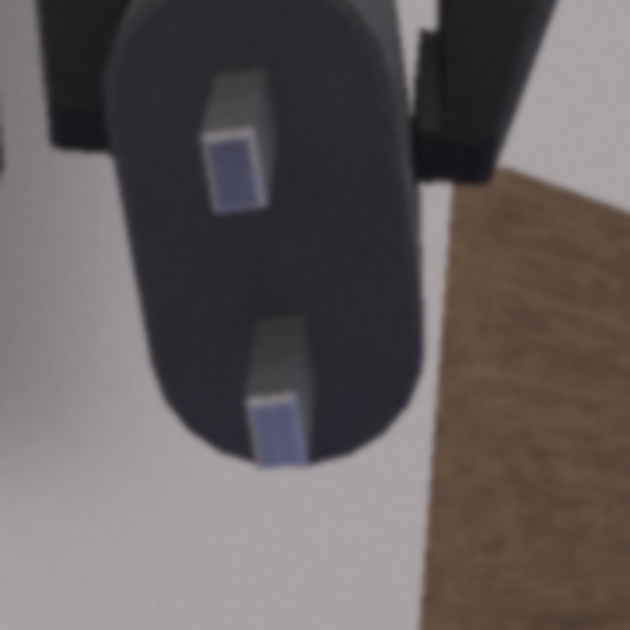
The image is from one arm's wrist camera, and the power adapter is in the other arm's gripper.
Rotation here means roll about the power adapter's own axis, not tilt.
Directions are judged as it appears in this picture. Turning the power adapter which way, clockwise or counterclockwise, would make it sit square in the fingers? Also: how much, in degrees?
clockwise, 13°
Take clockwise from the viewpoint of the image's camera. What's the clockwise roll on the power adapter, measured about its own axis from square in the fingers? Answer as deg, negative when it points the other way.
-13
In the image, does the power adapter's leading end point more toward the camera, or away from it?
toward
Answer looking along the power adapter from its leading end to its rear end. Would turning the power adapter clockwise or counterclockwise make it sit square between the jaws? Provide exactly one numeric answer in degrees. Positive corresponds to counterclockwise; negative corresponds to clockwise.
-13
